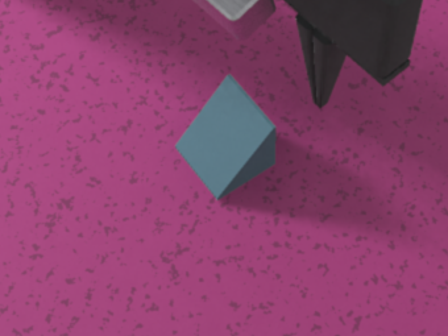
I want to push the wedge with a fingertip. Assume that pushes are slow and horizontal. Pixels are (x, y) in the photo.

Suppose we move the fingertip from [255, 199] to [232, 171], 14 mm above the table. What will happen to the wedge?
It slides, and turns clockwise by about 10° (seen from above).
